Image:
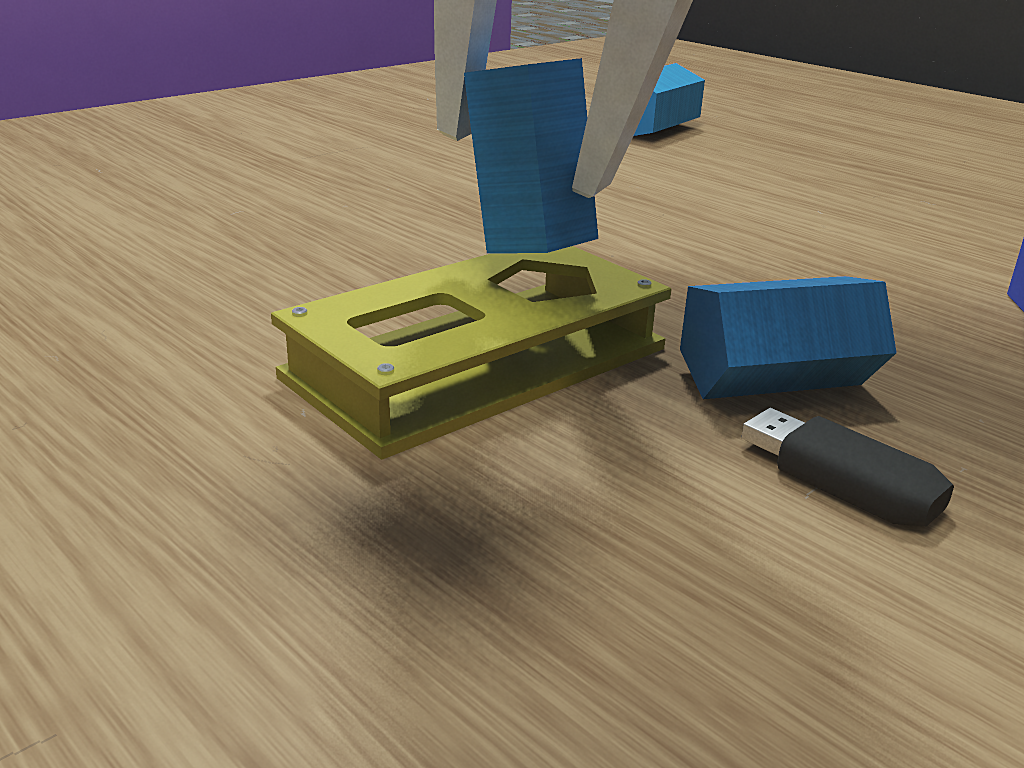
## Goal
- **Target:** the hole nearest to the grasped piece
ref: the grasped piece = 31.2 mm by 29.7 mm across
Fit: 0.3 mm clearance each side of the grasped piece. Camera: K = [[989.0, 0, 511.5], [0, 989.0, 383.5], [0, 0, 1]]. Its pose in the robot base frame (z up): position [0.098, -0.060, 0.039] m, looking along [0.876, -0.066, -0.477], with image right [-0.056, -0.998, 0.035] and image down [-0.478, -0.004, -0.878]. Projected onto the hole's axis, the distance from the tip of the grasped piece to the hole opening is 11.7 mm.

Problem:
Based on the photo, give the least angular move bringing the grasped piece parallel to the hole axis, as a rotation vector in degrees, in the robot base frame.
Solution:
[8, -12, 0]
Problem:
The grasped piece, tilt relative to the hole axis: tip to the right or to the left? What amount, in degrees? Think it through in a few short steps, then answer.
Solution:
Tip at x=540, y=243
30 mm back along its center line: x=528, y=134
If it were straight, that would be at x=546, y=136
The difference has a component of 17.9 px to the left
At about 3.72 px/mm, that's 17.9 / 3.72 = 4.8 mm
Its rear end leans asin(4.8 / 30) = 9° that way, so its tip points to the right
Final answer: Right, 9°
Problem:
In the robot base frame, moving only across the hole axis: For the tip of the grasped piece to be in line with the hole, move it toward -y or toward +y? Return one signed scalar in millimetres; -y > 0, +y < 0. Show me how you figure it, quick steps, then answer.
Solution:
Move to the right ≈ 1.8 mm, along [-0.10, -0.99, 0.00]
Move away from the viewer ≈ 2.1 mm, along [0.99, -0.10, 0.00]
y: 1.8 × -0.99 + 2.1 × -0.1 = -2.0 mm
Final answer: 2.0
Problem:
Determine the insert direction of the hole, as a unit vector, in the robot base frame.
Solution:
[0.00, 0.00, -1.00]
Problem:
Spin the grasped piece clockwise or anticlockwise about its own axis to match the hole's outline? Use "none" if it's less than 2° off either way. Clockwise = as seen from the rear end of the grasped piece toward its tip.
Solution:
Clockwise
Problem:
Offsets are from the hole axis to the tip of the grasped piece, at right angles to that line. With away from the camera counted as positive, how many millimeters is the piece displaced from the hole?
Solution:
-2.1 mm
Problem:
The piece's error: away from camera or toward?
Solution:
Toward the camera.
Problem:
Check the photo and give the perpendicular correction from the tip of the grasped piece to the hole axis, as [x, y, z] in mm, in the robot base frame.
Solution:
[1.9, -2.0, 0.0]
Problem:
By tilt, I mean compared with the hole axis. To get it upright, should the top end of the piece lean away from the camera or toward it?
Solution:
toward
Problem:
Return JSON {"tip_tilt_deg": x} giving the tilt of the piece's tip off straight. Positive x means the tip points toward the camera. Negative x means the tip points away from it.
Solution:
{"tip_tilt_deg": 11}
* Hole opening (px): x=545, y=279
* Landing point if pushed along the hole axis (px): x=538, y=282
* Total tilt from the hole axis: 14°
